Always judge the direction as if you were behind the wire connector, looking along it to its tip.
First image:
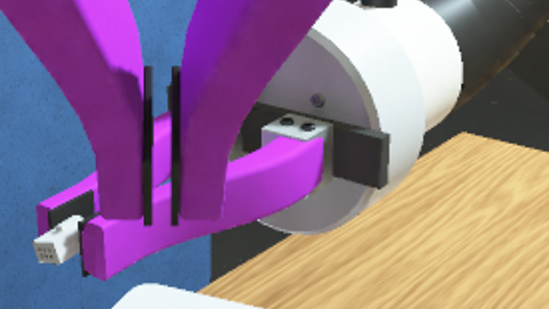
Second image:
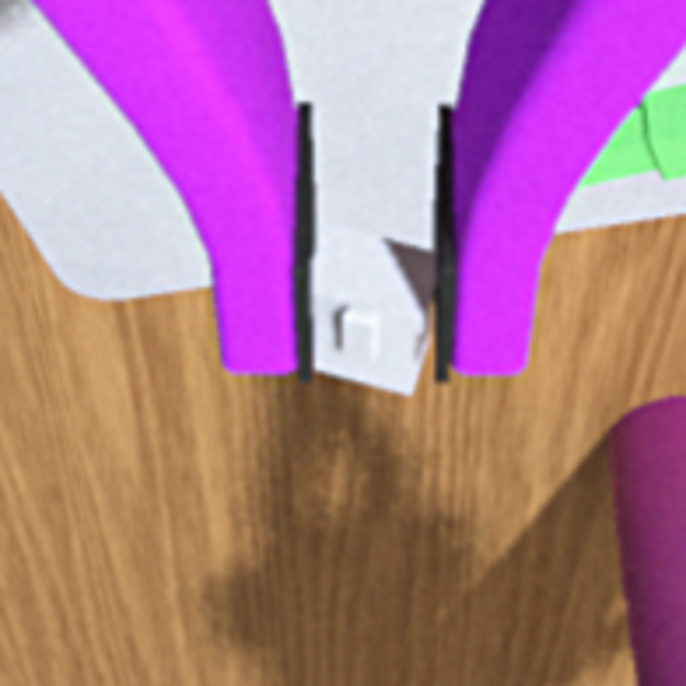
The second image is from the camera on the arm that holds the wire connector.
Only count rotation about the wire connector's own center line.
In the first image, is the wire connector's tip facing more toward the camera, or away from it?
toward

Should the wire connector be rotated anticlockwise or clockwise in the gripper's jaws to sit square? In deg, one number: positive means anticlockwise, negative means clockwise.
17

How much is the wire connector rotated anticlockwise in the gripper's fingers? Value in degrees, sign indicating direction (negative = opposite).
-17

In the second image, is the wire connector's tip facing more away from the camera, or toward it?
away
